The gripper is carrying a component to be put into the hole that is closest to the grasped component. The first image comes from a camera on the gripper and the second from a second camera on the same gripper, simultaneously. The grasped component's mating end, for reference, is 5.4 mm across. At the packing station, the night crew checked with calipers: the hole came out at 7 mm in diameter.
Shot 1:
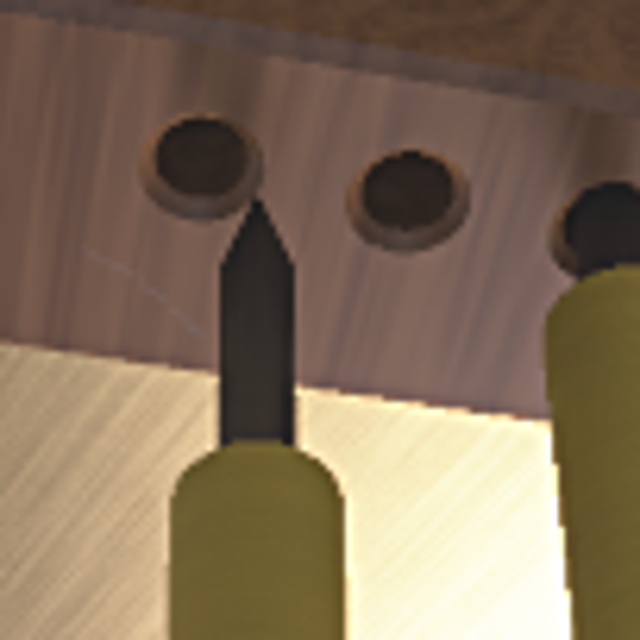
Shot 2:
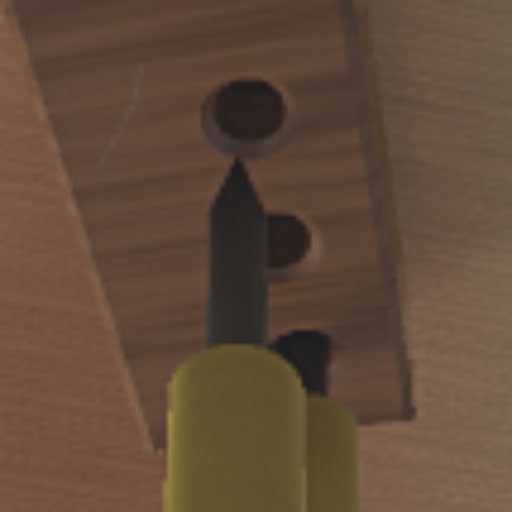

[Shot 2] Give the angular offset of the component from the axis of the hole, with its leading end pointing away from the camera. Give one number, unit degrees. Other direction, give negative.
0

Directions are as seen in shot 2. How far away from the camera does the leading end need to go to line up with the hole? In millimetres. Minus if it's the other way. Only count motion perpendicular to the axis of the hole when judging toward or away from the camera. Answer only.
-4.8

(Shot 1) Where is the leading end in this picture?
(257, 201)

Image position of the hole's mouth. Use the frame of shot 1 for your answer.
(201, 168)

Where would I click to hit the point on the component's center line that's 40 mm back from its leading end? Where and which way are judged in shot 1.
(257, 599)

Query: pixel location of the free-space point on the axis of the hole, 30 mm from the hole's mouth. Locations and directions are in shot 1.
(195, 456)

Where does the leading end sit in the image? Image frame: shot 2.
(237, 161)

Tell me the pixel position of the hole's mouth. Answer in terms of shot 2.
(249, 118)

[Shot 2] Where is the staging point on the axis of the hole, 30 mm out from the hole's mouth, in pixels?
(249, 338)

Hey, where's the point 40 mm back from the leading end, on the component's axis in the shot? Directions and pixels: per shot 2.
(236, 465)

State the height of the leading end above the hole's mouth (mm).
0.1 mm

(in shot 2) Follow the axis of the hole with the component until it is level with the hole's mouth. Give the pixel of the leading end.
(237, 160)

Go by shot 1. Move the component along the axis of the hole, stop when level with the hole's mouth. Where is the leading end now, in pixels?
(257, 200)
